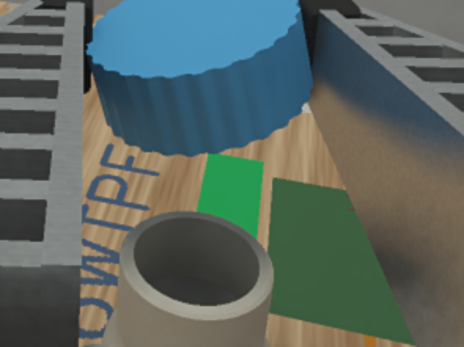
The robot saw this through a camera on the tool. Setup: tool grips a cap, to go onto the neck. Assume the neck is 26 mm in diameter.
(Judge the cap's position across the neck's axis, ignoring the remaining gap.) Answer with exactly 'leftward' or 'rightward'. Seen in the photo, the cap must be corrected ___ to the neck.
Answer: rightward

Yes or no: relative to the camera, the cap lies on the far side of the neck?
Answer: Yes

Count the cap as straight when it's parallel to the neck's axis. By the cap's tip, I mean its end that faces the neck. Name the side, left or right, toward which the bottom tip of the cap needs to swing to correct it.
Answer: left

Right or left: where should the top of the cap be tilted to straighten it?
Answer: right

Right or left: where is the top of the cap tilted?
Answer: left
